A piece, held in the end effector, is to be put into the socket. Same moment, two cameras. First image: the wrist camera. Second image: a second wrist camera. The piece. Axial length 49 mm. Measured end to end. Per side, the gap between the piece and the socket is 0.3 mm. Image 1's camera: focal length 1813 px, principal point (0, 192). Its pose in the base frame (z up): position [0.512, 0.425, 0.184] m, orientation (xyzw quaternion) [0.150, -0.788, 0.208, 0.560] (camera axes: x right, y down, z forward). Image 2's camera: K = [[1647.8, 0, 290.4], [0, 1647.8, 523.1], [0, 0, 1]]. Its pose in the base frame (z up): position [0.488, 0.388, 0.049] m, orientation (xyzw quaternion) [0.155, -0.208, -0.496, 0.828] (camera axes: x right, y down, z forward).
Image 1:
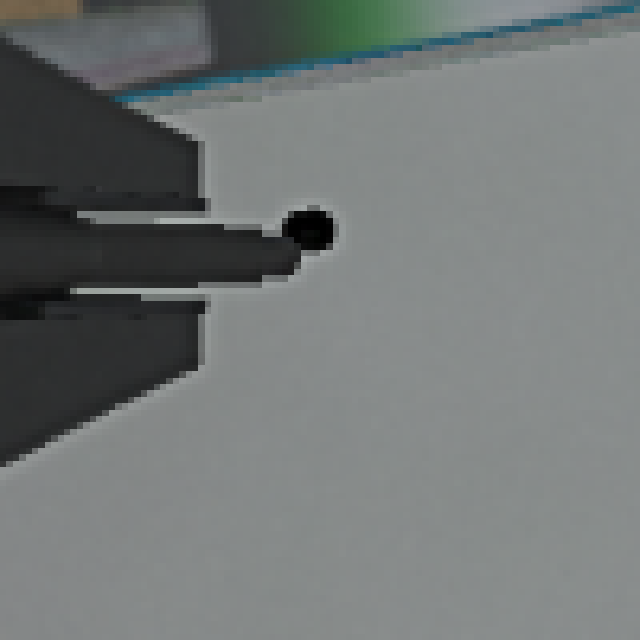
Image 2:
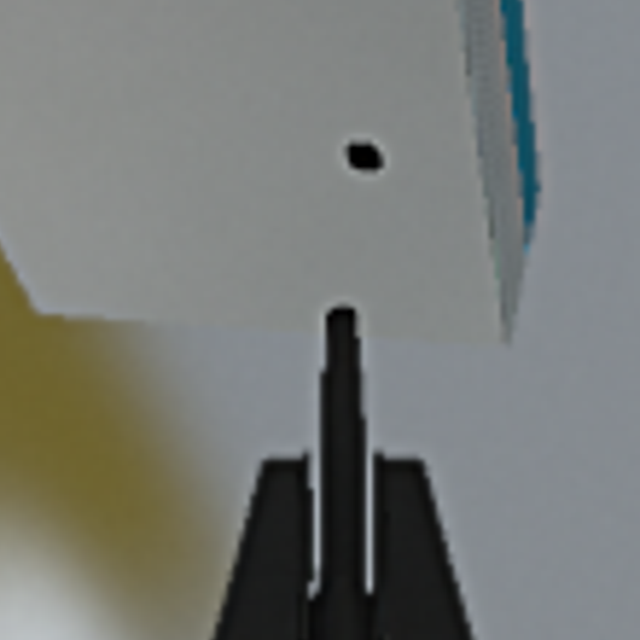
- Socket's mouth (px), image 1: (308, 231)
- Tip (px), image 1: (275, 256)
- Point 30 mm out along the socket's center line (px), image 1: (259, 320)
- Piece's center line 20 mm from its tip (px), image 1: (139, 254)
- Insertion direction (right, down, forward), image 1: [0.26, -0.16, 0.95]
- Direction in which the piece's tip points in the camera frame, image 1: [0.52, 0.04, 0.85]
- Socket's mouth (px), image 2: (364, 157)
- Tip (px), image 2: (342, 320)
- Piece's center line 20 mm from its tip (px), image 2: (342, 487)
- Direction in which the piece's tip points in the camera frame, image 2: [0.02, -0.74, 0.67]
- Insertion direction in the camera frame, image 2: [0.21, -0.88, 0.43]
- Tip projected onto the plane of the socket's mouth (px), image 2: (381, 157)
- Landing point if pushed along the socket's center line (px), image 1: (303, 210)
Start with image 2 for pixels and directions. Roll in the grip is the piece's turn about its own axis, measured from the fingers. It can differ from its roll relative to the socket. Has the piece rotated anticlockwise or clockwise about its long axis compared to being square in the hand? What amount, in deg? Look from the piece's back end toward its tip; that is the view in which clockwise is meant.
Unclear from this view: somewhere between 6° clockwise and 25° anticlockwise. A closer look or another angle would help.
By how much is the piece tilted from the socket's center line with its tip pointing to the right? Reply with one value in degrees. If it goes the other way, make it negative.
-9
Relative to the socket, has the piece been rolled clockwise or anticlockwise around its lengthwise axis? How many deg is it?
Can't tell exactly from this view: somewhere between 16° clockwise and 15° anticlockwise. A closer look or another angle would help.
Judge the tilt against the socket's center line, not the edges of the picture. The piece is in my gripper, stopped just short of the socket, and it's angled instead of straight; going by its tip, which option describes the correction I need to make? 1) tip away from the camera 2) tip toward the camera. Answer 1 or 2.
2
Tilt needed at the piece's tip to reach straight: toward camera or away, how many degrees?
Toward, 18°
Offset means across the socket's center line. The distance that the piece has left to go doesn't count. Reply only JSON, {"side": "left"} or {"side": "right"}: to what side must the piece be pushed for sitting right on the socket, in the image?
{"side": "left"}
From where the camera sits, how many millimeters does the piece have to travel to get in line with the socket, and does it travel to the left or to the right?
1.6 mm, to the left
